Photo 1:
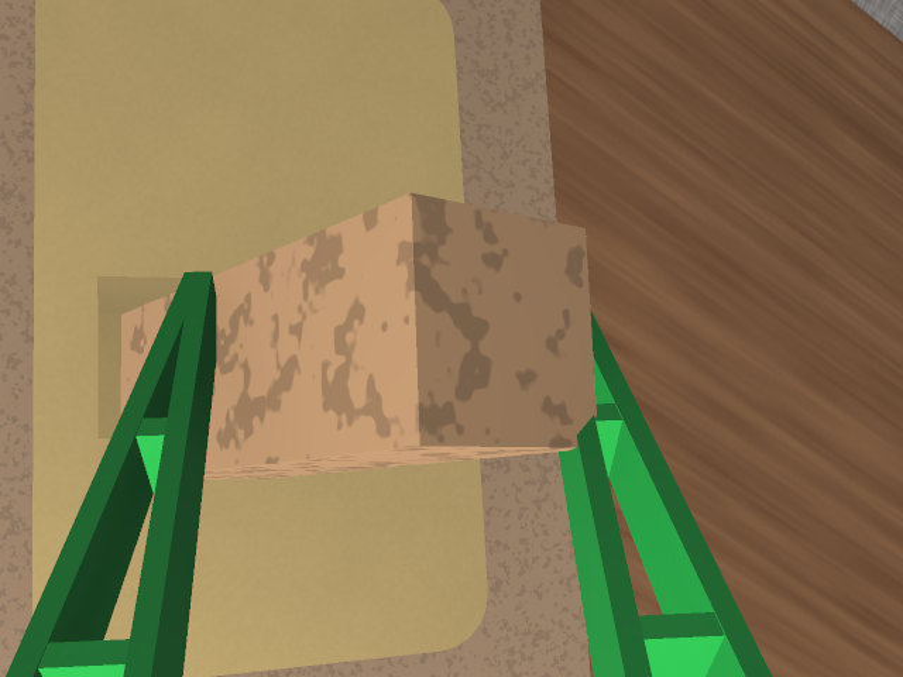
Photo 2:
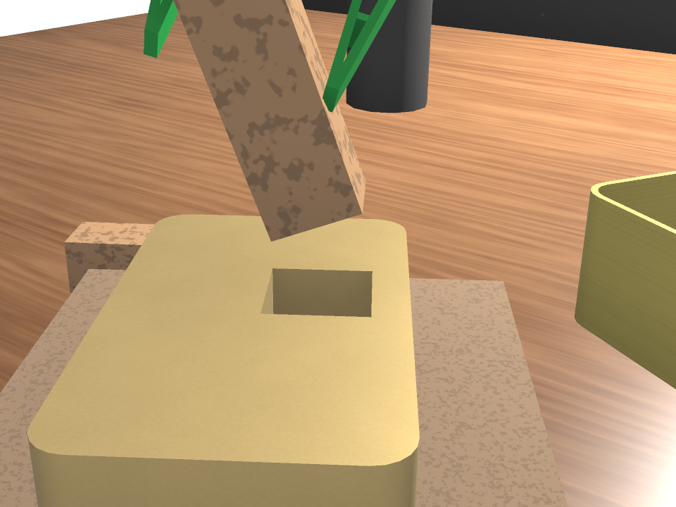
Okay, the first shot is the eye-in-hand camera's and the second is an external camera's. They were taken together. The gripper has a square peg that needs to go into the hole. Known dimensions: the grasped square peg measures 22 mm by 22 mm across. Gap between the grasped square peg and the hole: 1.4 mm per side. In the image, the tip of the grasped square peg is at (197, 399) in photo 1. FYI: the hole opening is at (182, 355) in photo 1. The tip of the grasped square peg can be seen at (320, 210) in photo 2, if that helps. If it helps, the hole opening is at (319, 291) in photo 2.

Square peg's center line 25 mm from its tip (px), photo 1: (291, 377)
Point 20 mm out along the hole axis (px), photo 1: (196, 334)
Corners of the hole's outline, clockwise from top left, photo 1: (97, 276), (260, 279), (265, 433), (98, 438)
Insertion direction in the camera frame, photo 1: [-0.33, 0.16, 0.93]
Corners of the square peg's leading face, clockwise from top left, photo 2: (282, 208), (365, 182), (362, 213), (271, 241)
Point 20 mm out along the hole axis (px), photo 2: (319, 211)
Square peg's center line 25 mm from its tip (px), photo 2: (283, 112)
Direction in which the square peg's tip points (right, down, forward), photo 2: [0.33, 0.88, 0.35]
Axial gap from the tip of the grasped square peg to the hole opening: 17.0 mm
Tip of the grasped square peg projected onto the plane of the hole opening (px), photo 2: (320, 276)
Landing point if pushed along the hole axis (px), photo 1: (185, 411)
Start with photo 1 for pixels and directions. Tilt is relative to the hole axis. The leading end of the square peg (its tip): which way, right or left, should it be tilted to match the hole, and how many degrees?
Right, 20°
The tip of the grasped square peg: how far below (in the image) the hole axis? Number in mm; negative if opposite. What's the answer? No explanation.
+8.6
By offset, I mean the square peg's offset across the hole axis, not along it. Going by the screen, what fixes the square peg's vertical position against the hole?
Bring it higher
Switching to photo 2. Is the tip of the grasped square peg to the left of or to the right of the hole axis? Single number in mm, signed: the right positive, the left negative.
+0.2
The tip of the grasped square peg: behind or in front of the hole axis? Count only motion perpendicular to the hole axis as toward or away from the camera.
Behind
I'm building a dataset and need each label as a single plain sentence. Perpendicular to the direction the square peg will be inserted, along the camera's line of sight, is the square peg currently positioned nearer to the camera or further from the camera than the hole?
It is positioned further from the camera.
